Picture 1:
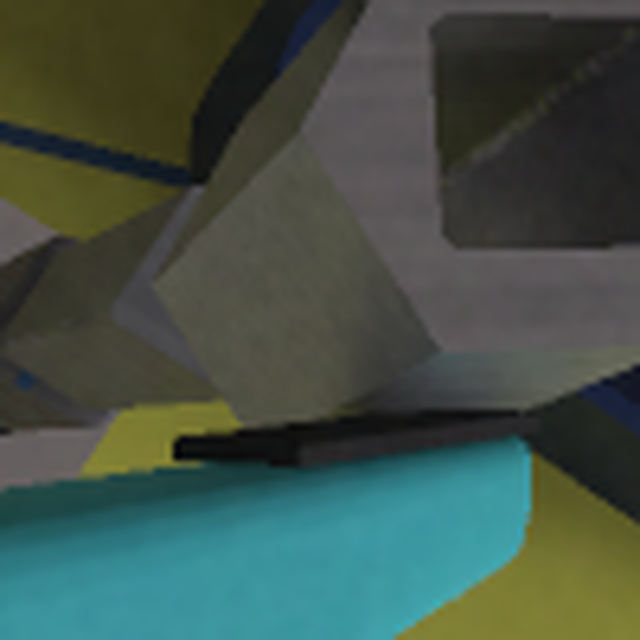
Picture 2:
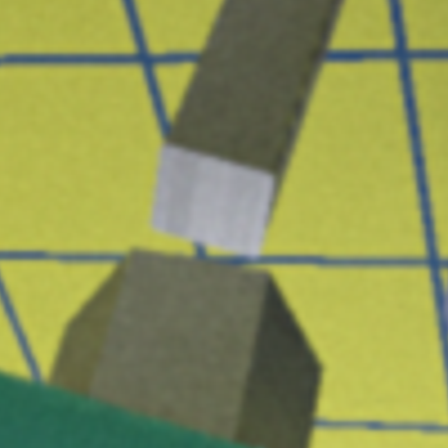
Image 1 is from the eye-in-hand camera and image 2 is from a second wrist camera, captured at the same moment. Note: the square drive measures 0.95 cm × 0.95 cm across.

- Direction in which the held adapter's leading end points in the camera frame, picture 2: [0.10, -0.75, 0.66]
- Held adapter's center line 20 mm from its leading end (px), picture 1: (437, 214)
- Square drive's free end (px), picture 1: (220, 292)
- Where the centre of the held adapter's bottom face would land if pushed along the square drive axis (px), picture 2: (231, 242)

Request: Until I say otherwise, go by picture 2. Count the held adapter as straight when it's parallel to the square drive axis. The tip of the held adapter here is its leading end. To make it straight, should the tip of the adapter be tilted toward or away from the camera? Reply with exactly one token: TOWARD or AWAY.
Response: TOWARD

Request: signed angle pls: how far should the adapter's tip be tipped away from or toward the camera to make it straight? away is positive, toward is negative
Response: -5°
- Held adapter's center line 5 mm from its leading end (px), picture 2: (185, 386)
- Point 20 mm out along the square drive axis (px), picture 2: (146, 375)
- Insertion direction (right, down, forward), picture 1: [-0.40, 0.09, 0.91]
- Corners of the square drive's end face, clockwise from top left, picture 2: (161, 143), (275, 175), (258, 259), (150, 228)

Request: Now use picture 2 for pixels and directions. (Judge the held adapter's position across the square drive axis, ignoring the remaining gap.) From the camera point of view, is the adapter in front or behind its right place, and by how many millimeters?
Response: Behind, 3.4 mm

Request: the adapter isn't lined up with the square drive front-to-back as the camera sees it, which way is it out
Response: back, away from the camera
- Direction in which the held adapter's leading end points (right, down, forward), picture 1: [-0.37, 0.19, 0.91]
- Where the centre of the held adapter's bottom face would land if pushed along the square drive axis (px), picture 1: (293, 294)
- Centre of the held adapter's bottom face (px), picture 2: (195, 343)
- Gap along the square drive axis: 12.1 mm
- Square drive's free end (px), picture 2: (211, 202)

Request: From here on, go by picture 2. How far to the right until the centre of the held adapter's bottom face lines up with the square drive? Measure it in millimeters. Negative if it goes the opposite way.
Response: -2.7
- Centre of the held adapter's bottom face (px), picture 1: (343, 282)

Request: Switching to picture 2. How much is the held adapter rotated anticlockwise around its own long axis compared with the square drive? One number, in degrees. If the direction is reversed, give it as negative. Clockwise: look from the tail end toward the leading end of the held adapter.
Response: 34

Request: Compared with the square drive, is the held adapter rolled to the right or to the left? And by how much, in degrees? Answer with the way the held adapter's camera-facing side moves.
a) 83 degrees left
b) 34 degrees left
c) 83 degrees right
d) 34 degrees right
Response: b

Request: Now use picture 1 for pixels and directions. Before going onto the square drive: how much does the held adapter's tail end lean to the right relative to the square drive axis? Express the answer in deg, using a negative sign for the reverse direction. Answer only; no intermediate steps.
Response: -1

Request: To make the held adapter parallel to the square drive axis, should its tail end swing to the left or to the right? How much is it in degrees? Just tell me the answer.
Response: Right, 1 degree
